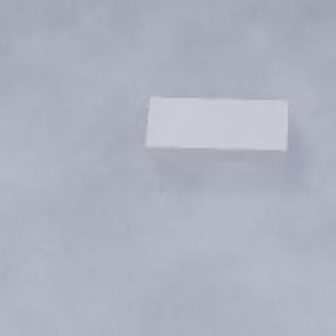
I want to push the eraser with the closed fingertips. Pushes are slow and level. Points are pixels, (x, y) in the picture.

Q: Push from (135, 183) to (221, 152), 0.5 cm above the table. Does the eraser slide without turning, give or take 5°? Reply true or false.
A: true
